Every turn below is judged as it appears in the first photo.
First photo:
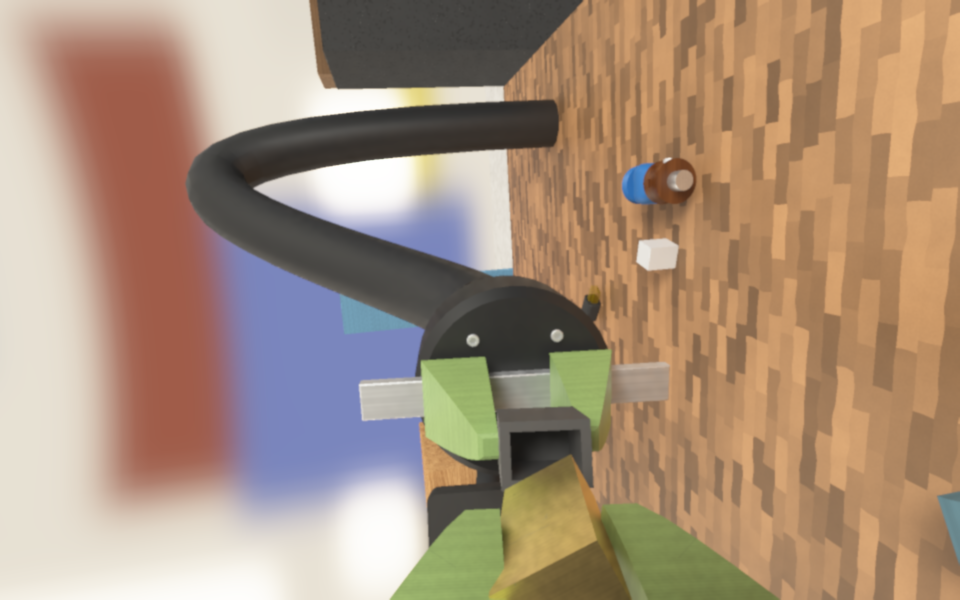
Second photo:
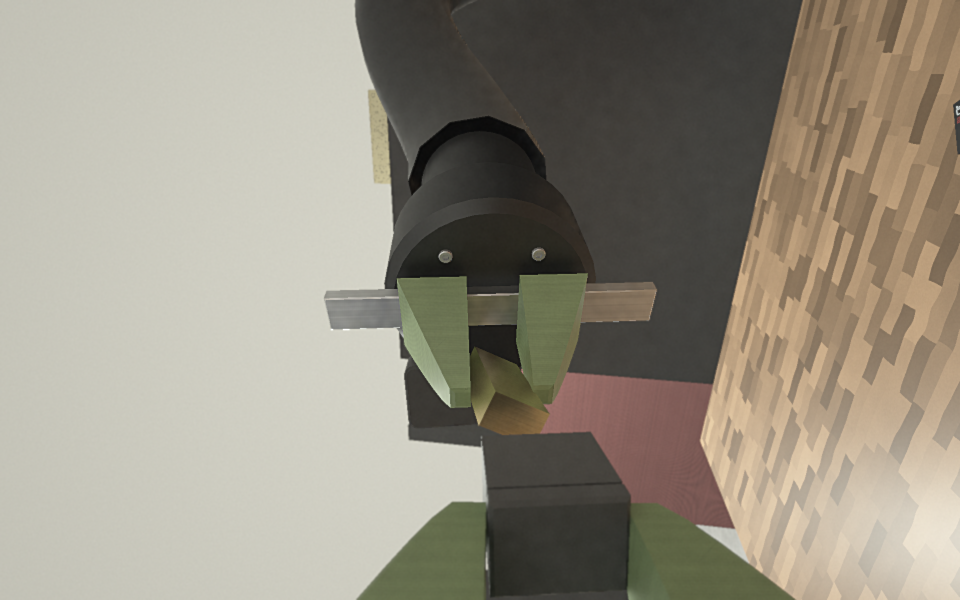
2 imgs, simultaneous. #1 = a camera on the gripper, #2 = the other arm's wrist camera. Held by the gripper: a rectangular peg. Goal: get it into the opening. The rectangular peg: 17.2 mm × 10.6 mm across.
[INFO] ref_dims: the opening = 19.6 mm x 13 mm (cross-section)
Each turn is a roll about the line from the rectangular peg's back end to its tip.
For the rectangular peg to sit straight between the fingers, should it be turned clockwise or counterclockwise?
Clockwise
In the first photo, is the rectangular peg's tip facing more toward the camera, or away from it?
Away
